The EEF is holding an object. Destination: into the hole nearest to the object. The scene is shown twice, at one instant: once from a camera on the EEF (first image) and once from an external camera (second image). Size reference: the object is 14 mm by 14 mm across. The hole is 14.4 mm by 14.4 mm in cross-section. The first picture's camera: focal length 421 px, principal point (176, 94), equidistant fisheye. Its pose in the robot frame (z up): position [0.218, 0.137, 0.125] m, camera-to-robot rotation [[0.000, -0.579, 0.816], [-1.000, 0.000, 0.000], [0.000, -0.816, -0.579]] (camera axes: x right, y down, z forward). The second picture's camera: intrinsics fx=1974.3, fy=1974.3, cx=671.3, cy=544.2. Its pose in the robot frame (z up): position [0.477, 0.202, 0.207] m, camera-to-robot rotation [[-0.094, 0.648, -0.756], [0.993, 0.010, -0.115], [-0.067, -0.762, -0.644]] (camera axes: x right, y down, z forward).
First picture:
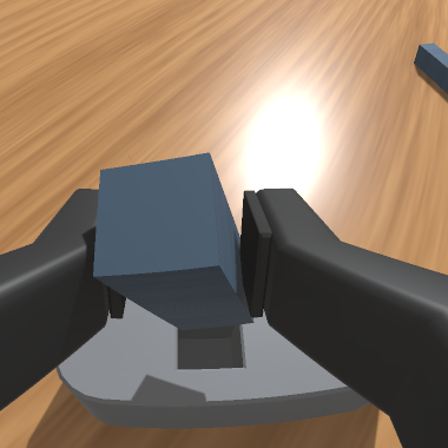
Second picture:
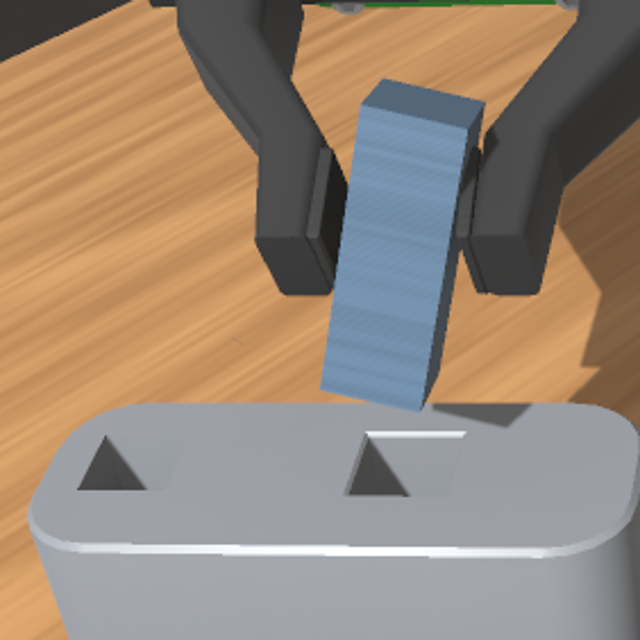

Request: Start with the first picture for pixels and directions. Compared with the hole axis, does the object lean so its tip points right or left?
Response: Right
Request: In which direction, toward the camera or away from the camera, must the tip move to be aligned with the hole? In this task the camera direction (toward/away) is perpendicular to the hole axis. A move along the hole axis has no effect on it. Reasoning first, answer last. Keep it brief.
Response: The first picture: tip at (215, 293), hole at (209, 339)
The second picture: tip at (380, 382), hole at (405, 463)
Let g be the gap along the axis, d the offset away from the first picture's camera, and s the offset to the right in the first picture
s ≈ -0.5 mm
In the first picture it looks 9.4 mm out along the axis: 0.37 g + 0.93 d + 0.01 s = 9.4
In the second picture it looks 11.7 mm out along the axis: 0.8 g - 0.52 d + 0.29 s = 11.7
Solving: g = 17.0 mm, d = 3.4 mm
Final answer: Toward
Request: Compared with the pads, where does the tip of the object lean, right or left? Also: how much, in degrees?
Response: Right, 15 degrees
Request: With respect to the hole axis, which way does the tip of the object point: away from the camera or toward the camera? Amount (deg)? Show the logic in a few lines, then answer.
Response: Tip at (215, 293)
30 mm back along its center line: (176, 244)
If it were straight, that would be at (229, 195)
The difference has a component of 47.5 px toward the camera
At about 5.67 px/mm, that's 47.5 / 5.67 = 8.4 mm
Its upper end leans asin(8.4 / 30) = 16° that way, so its tip points away from the camera
Final answer: Away, 16 degrees
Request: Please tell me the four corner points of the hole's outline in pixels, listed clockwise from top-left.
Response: (177, 312), (238, 310), (243, 366), (177, 368)
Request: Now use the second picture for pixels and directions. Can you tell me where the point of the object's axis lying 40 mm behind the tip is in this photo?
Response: (424, 106)
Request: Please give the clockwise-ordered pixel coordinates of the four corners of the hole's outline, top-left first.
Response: (368, 433), (462, 433), (444, 494), (347, 493)
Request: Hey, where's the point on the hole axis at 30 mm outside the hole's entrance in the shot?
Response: (371, 290)
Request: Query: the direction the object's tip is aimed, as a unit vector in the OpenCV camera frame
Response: [-0.21, 0.87, 0.46]
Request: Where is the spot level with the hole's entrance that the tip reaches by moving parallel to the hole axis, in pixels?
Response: (399, 477)
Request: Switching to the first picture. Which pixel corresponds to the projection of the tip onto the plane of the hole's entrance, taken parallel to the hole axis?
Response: (209, 326)
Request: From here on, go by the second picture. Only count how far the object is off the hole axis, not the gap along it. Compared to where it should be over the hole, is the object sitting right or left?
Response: left
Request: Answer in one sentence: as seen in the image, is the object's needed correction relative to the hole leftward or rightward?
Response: Its needed correction is rightward.
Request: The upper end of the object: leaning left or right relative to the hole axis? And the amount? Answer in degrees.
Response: Right, 18 degrees
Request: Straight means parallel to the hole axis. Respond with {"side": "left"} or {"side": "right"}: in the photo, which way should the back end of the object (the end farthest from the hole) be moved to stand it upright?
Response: {"side": "left"}
